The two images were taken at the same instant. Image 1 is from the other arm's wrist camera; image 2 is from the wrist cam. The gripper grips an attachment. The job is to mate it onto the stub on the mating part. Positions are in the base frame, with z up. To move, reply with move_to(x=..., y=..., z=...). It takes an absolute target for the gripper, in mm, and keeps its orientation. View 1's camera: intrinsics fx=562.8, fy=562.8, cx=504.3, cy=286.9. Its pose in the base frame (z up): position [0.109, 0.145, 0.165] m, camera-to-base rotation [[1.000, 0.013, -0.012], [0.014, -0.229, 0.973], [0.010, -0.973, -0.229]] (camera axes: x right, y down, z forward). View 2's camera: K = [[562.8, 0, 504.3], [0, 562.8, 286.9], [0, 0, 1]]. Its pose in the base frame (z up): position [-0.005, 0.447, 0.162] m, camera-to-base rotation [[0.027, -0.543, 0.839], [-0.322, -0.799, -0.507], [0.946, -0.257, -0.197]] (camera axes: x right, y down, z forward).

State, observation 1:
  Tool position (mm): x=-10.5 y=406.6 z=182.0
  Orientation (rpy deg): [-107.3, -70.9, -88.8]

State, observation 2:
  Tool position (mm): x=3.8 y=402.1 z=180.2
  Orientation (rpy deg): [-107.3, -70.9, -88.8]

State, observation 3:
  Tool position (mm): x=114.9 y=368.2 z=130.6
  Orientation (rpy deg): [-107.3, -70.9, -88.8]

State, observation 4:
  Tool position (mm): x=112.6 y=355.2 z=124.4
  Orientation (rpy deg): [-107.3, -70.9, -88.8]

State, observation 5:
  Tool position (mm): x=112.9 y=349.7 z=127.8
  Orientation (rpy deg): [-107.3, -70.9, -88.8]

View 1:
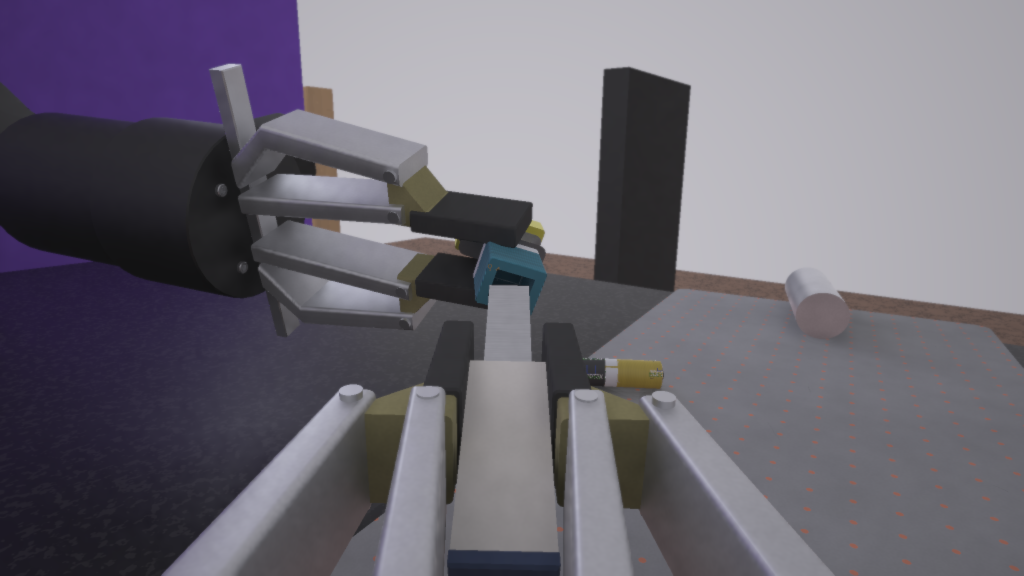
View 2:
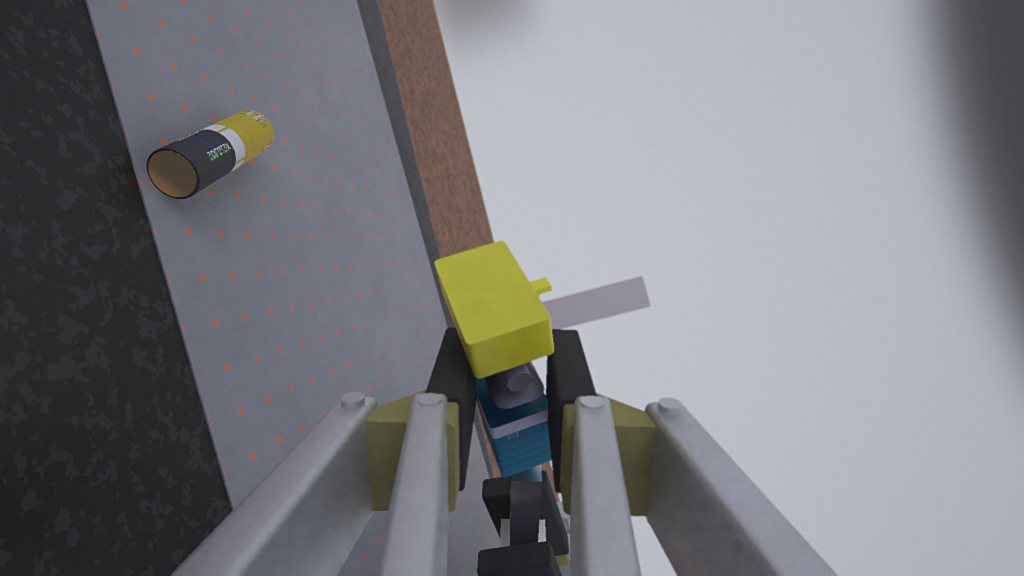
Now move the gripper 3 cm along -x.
move_to(x=82.9, y=349.7, z=127.8)

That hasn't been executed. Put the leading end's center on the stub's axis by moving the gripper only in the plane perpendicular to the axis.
move_to(x=112.2, y=349.0, z=129.9)

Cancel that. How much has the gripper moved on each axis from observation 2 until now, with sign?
x=109.1 y=-52.4 z=-52.4
